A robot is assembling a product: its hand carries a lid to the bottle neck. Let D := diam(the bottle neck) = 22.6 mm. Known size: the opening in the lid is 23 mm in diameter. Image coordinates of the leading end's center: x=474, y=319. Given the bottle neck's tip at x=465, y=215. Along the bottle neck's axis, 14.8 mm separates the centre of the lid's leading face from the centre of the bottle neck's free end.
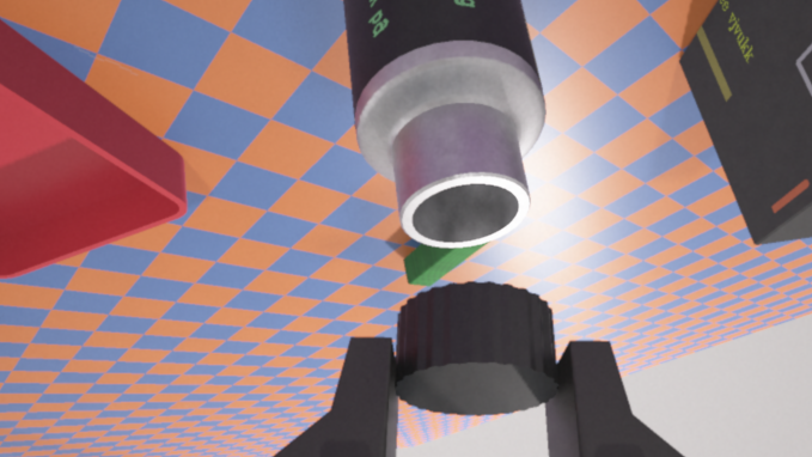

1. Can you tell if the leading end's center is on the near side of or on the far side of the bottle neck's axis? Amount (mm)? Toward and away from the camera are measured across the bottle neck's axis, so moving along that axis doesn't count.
11 mm to the far side
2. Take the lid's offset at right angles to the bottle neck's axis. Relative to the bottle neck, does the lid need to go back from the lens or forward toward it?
Forward toward the lens, 11 mm.
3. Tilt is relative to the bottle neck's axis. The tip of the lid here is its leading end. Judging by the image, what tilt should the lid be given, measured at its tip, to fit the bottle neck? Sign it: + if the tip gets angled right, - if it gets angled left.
-7°
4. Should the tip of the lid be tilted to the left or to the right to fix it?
The tip should be tilted to the left.
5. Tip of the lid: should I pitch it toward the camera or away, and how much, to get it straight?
Toward, 6°
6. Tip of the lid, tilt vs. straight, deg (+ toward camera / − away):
-6°
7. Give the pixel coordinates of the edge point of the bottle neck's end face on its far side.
x=470, y=245
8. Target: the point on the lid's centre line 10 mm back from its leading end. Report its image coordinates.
x=475, y=372
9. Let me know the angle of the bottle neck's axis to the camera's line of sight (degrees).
59
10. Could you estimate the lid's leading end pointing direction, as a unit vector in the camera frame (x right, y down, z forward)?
[0.01, -0.90, 0.43]
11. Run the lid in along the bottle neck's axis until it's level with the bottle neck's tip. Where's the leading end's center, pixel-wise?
x=463, y=247
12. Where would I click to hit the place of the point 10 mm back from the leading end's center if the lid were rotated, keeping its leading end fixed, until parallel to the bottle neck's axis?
x=483, y=373
